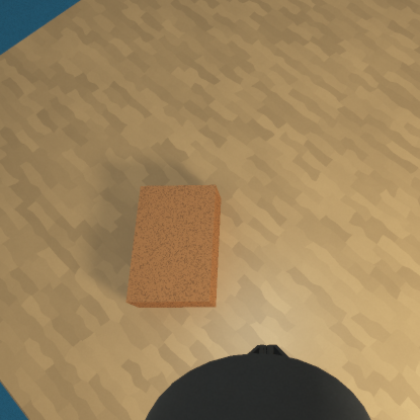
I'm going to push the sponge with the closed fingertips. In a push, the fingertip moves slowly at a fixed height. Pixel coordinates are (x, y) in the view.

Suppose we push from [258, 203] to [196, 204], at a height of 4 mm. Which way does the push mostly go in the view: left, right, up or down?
left

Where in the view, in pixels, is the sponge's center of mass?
[177, 245]

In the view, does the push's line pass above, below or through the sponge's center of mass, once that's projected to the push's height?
Above it

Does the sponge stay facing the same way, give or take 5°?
No
